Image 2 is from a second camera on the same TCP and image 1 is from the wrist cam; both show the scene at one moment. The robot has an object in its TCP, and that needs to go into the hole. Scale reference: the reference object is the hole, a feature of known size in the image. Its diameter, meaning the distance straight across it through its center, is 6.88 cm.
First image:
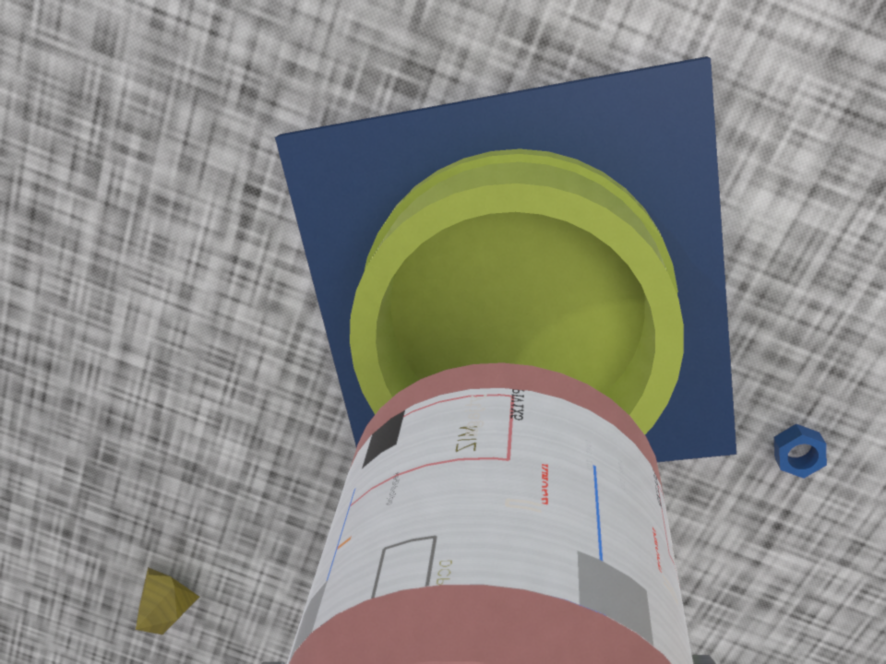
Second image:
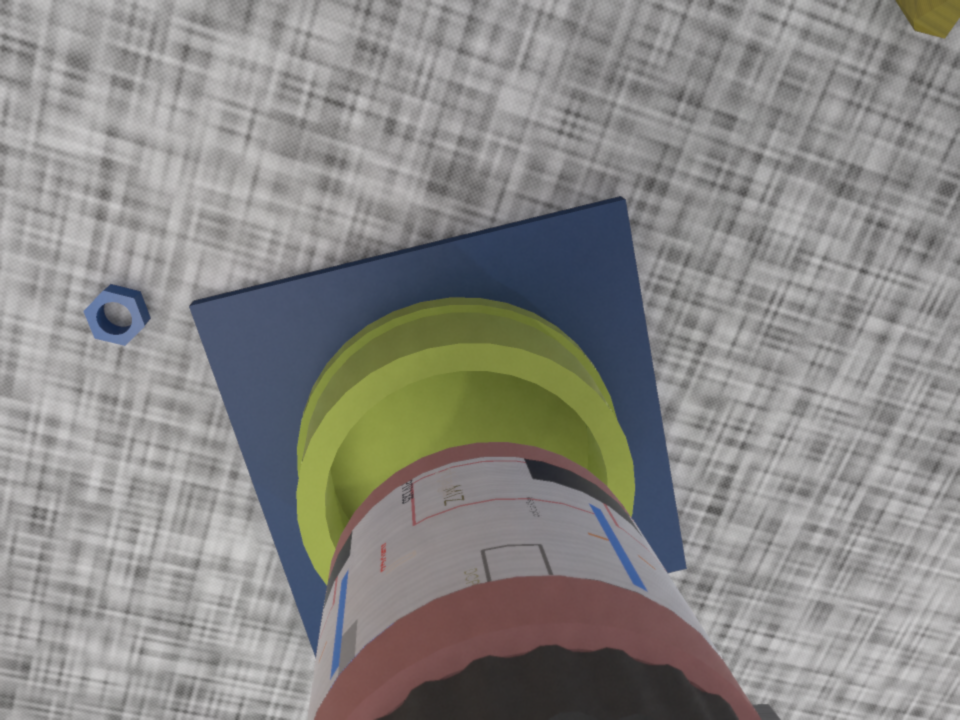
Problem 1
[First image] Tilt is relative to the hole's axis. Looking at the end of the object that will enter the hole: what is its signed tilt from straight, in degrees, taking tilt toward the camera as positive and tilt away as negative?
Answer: 7°
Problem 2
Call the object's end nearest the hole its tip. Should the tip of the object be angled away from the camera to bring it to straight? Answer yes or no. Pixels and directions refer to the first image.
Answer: yes
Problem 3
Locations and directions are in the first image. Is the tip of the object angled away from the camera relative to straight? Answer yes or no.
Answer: no
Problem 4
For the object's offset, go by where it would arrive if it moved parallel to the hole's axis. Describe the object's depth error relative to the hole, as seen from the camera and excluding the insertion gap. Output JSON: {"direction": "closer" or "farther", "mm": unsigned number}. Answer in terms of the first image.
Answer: {"direction": "farther", "mm": 8.4}
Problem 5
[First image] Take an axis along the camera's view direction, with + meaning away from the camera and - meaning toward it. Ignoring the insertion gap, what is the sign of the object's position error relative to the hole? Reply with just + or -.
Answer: +
